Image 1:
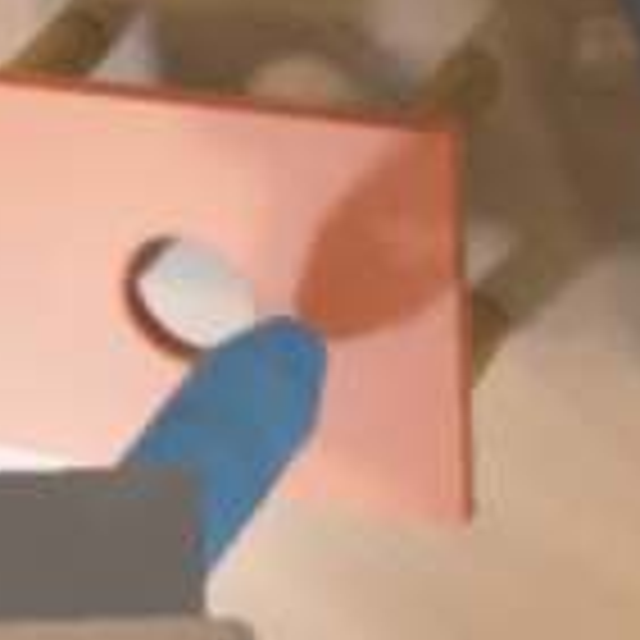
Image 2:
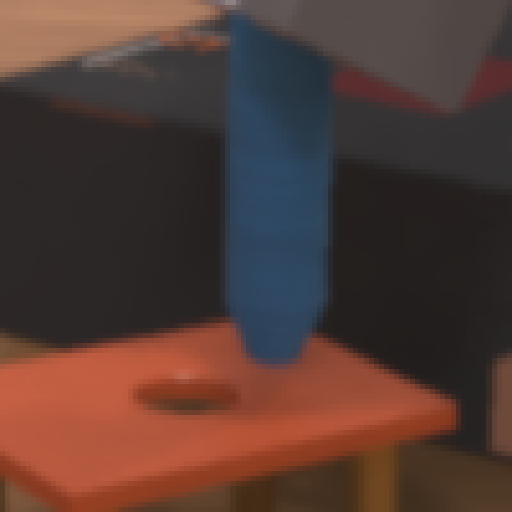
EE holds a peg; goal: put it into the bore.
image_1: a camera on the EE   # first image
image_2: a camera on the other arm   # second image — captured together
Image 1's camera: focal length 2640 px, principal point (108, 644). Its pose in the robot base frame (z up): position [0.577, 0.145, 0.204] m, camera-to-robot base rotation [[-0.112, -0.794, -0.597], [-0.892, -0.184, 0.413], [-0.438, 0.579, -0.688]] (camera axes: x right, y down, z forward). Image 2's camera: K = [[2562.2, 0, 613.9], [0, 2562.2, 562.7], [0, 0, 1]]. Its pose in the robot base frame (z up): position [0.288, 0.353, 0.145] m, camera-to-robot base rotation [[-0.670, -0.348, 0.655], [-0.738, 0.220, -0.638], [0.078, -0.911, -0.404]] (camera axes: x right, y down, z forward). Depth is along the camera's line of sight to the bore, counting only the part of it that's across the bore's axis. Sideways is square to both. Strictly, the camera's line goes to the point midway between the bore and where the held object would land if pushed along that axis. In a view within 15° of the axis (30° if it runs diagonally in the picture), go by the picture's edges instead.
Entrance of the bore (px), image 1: (186, 301)
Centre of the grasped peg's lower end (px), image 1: (293, 348)
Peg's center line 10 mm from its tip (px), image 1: (226, 435)
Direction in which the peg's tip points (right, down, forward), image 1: [0.49, -0.65, 0.58]
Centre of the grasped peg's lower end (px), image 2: (273, 352)
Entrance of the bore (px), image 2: (187, 393)
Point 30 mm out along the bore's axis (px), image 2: (190, 85)
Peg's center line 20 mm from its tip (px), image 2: (278, 162)
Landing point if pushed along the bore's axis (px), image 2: (272, 379)
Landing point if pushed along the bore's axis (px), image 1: (308, 328)
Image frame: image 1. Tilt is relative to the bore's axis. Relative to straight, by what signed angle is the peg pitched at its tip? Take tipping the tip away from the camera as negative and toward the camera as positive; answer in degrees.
+8°
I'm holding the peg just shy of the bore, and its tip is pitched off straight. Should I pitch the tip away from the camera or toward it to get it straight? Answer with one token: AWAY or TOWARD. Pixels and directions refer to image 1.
AWAY
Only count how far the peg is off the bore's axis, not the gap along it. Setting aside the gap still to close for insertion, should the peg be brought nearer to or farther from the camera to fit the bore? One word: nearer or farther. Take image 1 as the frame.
farther
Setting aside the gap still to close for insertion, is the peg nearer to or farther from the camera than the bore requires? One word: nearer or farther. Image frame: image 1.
nearer
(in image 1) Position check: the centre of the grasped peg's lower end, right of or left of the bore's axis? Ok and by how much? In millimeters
7.9 mm right
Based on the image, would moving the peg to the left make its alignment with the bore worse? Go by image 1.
No
